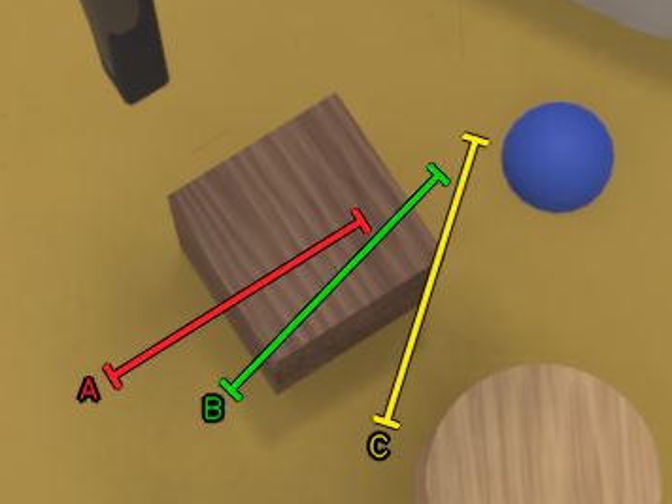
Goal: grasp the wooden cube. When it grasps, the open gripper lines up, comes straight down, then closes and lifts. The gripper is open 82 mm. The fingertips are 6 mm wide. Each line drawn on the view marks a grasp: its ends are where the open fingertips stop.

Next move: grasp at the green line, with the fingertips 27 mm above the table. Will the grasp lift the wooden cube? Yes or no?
Yes
